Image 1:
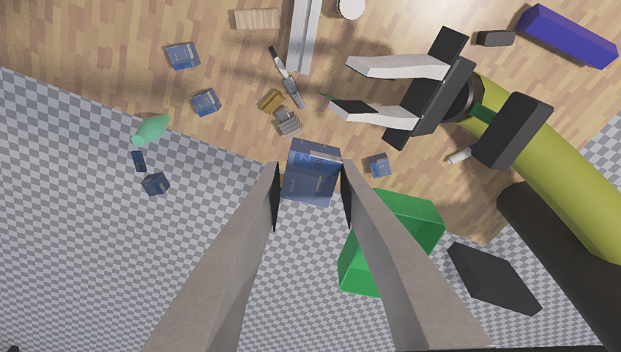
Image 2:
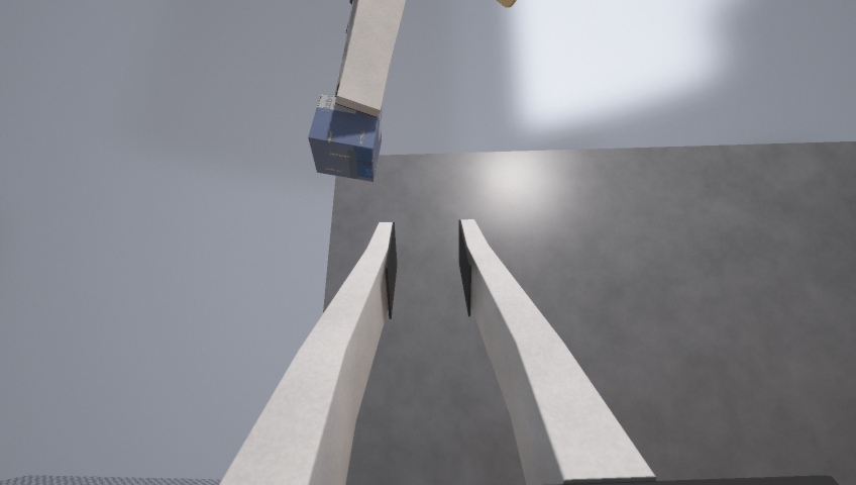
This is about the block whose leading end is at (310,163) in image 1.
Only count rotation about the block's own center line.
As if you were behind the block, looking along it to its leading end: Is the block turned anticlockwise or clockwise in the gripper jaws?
Clockwise
